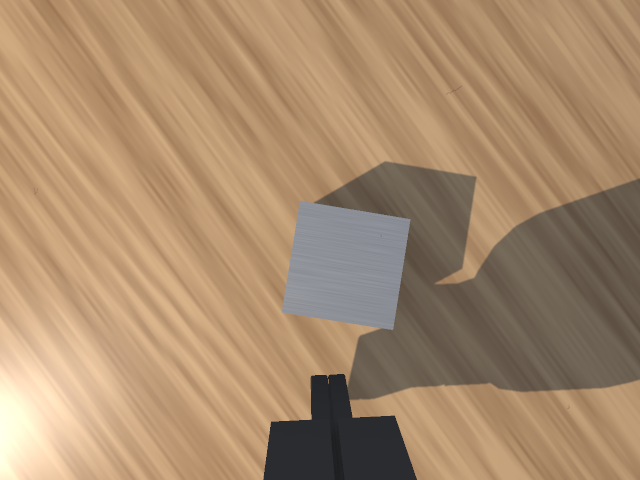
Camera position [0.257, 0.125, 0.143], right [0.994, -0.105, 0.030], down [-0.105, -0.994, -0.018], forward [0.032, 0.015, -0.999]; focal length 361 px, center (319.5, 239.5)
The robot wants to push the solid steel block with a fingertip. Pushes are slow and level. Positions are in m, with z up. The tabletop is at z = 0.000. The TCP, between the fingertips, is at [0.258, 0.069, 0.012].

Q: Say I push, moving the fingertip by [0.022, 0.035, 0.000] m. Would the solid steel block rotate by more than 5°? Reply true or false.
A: true

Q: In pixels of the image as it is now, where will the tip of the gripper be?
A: [379, 297]

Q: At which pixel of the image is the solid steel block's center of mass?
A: [342, 263]

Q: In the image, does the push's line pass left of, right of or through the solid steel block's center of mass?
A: Right of it
